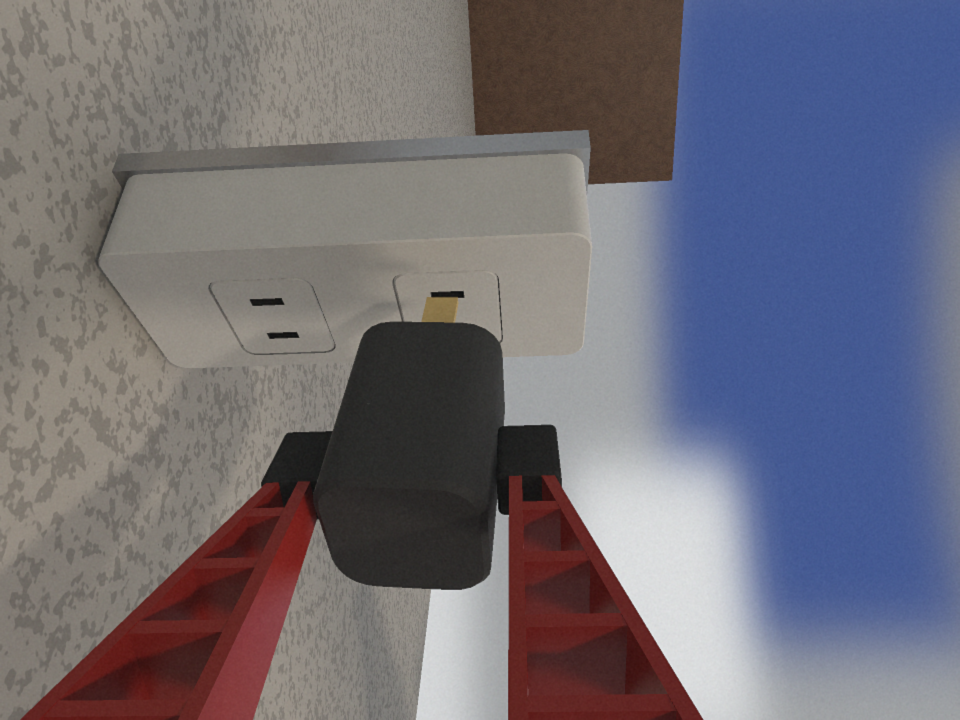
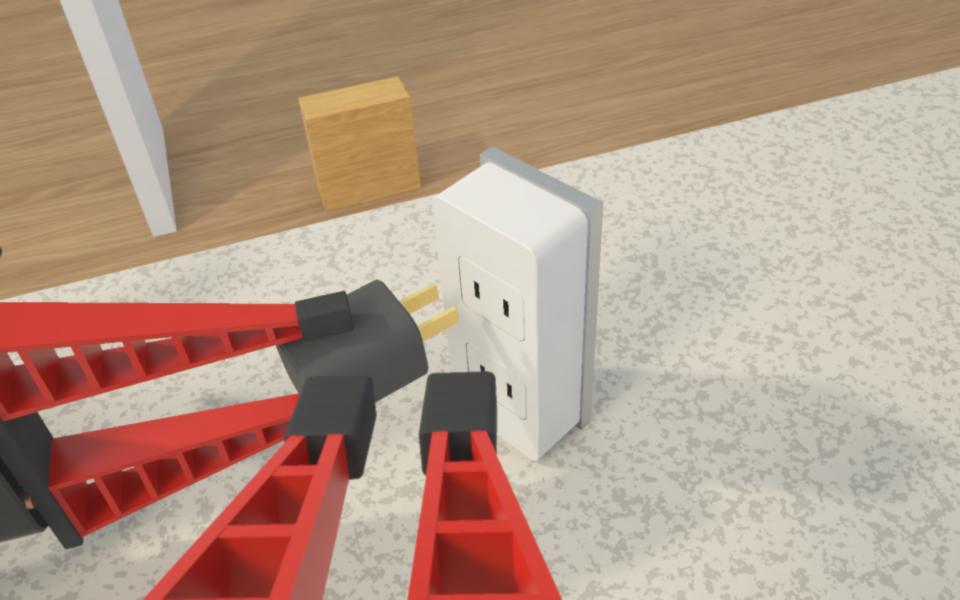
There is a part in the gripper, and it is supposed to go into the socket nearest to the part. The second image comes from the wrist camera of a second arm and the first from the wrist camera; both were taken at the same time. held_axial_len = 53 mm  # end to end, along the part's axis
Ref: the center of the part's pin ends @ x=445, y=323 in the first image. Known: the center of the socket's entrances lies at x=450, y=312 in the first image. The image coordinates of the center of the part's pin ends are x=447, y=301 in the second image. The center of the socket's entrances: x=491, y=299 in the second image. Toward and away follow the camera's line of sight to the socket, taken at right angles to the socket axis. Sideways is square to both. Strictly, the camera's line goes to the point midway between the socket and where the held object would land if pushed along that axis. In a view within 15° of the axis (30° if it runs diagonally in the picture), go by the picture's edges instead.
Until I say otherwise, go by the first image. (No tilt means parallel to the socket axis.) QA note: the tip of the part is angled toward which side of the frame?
Right

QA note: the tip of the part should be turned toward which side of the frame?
Left

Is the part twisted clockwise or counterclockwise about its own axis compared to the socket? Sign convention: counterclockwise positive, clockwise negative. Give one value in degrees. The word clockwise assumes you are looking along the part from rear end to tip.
0

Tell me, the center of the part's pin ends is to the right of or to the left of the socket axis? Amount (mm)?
1 mm left

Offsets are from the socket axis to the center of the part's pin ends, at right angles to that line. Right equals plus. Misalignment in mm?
-1 mm

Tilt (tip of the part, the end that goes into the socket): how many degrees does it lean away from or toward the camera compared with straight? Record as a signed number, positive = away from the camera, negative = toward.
13°

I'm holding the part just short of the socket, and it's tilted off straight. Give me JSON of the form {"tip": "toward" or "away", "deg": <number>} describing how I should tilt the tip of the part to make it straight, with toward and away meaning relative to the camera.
{"tip": "toward", "deg": 13}

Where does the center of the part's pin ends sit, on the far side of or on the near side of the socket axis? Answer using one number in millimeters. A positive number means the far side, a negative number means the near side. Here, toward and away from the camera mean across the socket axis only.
-10

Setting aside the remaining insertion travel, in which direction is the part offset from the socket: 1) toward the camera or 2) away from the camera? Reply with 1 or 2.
1

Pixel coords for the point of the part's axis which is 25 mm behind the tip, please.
x=428, y=410

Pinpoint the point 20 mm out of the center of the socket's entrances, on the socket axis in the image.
x=448, y=388

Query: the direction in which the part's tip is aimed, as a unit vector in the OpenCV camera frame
[0.09, -0.68, 0.73]

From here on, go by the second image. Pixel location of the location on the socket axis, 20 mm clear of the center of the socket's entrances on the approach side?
x=446, y=333

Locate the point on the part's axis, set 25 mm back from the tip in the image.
x=378, y=338

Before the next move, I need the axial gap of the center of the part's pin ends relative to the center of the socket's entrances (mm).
10

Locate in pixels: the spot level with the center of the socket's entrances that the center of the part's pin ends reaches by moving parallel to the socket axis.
x=469, y=285

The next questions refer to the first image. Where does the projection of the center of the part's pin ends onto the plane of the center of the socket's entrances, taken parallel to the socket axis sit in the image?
x=446, y=285
